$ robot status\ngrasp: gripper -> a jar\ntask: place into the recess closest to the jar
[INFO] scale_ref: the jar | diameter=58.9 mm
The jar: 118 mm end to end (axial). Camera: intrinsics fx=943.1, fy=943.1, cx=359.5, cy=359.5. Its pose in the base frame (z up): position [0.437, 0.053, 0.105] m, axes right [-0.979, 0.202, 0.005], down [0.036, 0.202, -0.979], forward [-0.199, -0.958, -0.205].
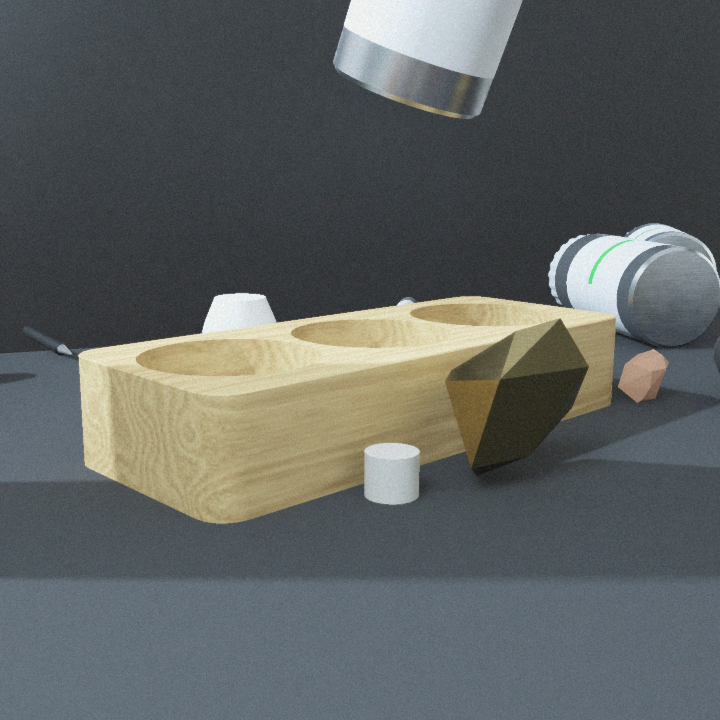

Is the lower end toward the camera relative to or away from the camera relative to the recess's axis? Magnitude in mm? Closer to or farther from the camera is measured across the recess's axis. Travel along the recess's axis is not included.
Can't tell exactly from this view: somewhere between 1 mm away and 11 mm away. I'd look again from closer, or from another side.
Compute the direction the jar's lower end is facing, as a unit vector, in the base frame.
[0.25, -0.28, -0.93]
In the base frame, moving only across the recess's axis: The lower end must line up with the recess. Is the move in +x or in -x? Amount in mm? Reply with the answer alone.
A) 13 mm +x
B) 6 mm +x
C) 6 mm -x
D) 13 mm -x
A
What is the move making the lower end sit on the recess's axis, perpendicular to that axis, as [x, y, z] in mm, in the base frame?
[13.0, 2.1, 0.0]
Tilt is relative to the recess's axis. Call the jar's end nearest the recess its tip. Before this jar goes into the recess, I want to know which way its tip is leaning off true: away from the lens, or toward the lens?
Away from the lens
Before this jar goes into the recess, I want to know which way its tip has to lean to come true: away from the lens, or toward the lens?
Toward the lens
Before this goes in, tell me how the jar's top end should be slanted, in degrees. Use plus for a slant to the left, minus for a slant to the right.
+18°
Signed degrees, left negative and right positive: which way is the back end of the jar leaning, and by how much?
+18°
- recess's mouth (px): (371,332)
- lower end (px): (405,92)
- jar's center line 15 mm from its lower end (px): (418,53)
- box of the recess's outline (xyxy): [290, 319, 451, 347]
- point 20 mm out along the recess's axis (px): (371,281)
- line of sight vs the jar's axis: 82 degrees
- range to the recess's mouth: 37.2 cm
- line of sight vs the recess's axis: 80 degrees
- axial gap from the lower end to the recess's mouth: 92 mm
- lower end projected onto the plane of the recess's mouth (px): (401,330)
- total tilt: 22 degrees
